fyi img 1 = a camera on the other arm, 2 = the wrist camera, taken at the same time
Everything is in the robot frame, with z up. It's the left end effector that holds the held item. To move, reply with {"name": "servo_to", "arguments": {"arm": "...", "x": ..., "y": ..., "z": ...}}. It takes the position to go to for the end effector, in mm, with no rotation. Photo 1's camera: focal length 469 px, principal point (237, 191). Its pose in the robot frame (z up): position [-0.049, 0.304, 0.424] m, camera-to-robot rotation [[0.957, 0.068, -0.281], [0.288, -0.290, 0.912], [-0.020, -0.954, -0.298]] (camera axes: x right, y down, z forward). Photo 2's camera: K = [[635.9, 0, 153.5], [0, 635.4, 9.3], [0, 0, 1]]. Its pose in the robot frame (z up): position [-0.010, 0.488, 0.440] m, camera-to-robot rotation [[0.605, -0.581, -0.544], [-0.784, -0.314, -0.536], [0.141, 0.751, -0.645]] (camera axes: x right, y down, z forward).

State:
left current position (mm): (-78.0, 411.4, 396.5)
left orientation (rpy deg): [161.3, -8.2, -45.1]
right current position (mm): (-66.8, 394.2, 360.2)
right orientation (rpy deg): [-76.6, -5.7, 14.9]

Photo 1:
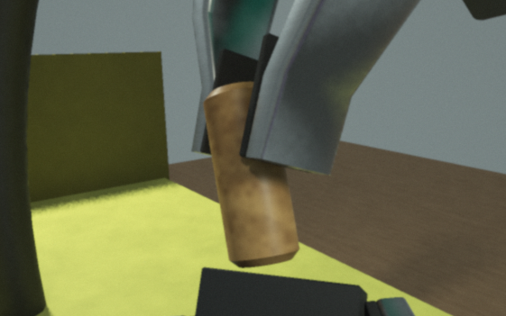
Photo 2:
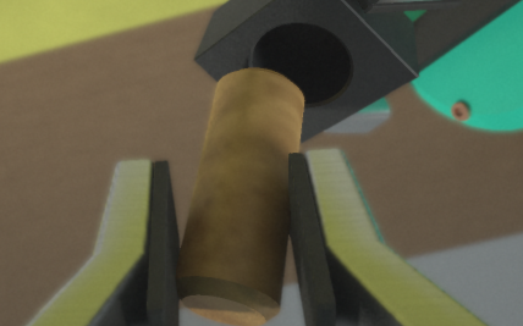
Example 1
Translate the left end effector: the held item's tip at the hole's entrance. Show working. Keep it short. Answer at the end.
Now at (-78.0, 411.4, 396.5)
Move by (7.3, -4.1, -1.7)
x: -78.0 + 7.3 = -70.7
y: 411.4 - 4.1 = 407.3
z: 396.5 - 1.7 = 394.8
Answer: {"name": "servo_to", "arguments": {"arm": "left", "x": -70.7, "y": 407.3, "z": 394.8}}
